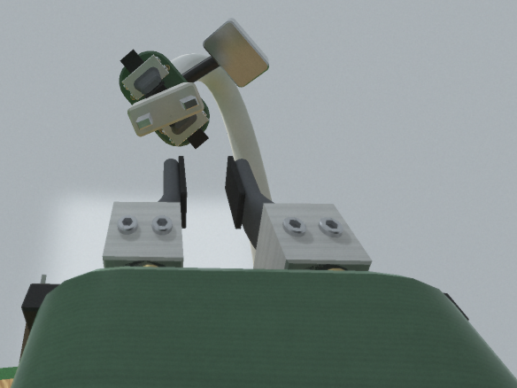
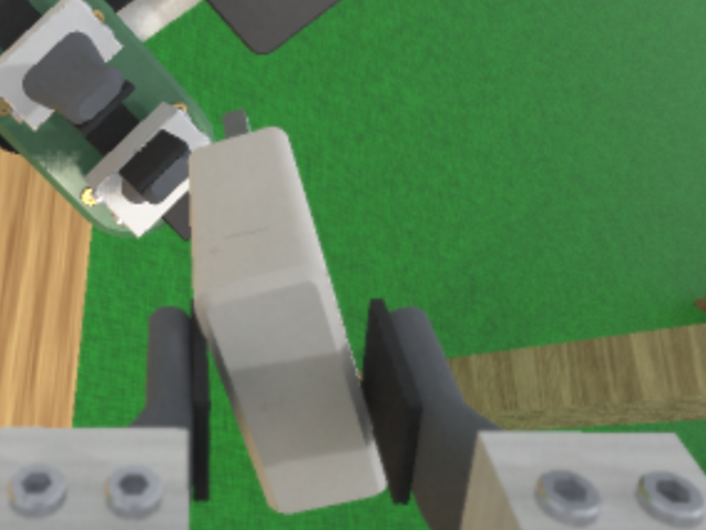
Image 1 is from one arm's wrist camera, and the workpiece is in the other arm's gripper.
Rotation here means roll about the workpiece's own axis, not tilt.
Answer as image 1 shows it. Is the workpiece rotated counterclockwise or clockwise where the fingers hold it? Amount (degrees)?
clockwise, 18°
